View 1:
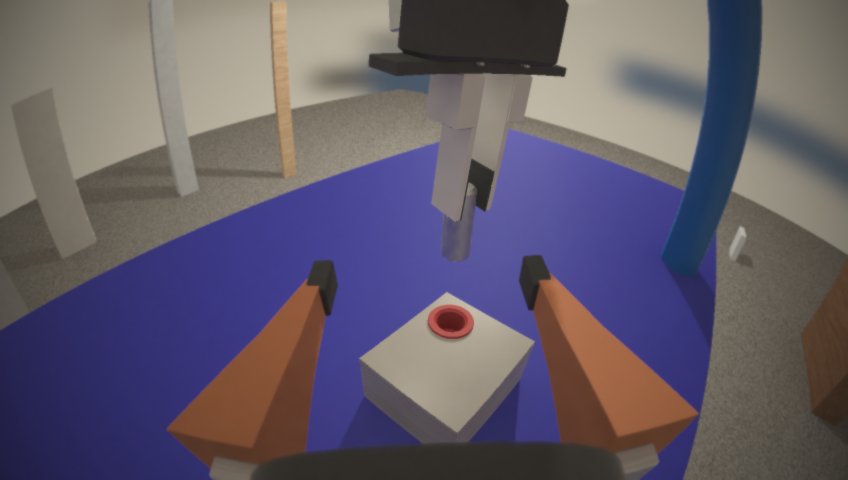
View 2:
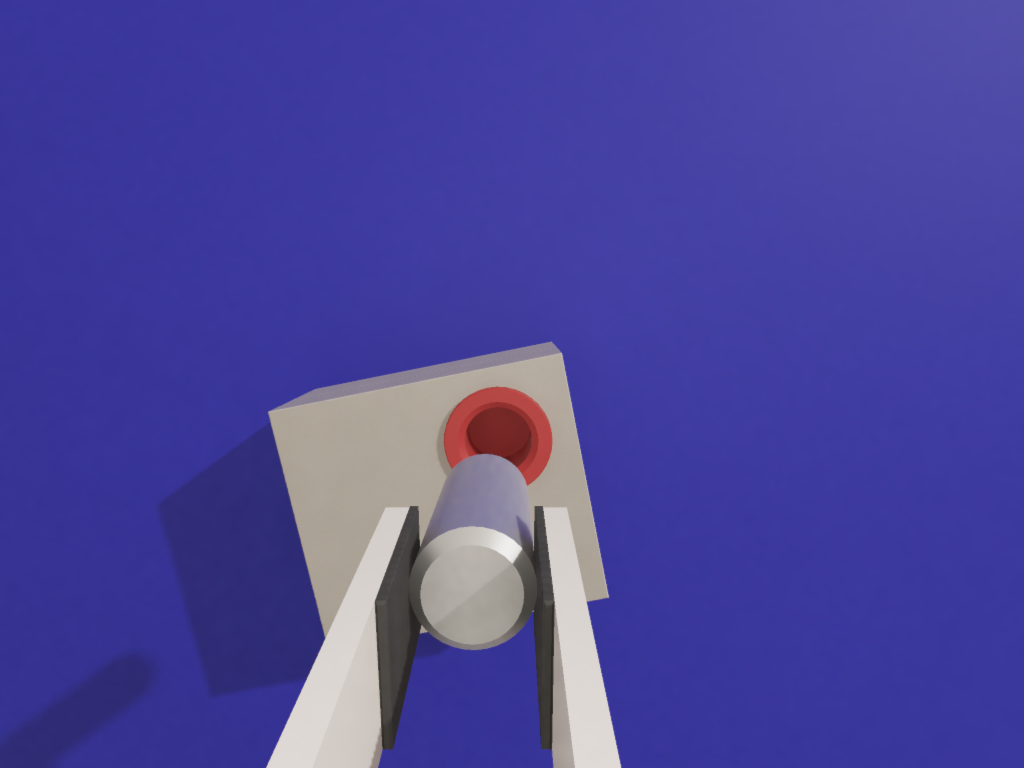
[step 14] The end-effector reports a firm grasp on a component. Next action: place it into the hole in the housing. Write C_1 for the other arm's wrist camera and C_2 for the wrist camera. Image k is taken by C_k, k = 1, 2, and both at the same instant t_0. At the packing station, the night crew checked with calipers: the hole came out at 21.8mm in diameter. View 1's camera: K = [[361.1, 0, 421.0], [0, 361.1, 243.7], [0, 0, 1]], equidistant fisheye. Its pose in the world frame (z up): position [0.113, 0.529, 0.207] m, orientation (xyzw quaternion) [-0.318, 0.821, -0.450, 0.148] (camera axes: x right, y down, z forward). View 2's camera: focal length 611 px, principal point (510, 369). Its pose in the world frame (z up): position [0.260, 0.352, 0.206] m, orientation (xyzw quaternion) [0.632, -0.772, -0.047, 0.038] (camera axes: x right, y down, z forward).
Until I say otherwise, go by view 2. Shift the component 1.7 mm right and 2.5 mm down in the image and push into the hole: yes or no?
Yes. It's already straight, so go ahead.
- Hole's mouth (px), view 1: (451, 319)
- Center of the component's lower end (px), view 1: (455, 255)
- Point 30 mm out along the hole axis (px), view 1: (455, 289)
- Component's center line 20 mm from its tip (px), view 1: (457, 228)
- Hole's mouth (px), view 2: (498, 441)
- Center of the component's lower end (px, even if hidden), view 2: (485, 493)
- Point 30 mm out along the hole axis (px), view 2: (495, 468)
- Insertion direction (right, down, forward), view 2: [0.00, -0.12, 0.99]
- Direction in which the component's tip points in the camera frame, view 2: [0.00, -0.10, 1.00]
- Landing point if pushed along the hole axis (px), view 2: (492, 434)
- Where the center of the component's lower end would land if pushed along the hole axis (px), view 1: (447, 318)
